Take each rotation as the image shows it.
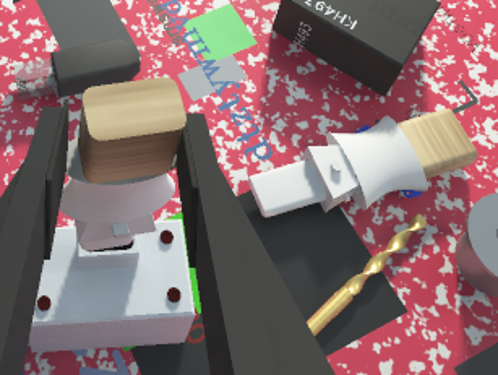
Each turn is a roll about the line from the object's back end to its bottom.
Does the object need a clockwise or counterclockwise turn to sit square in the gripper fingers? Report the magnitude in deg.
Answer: Clockwise, 13 deg

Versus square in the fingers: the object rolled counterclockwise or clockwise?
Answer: Counterclockwise
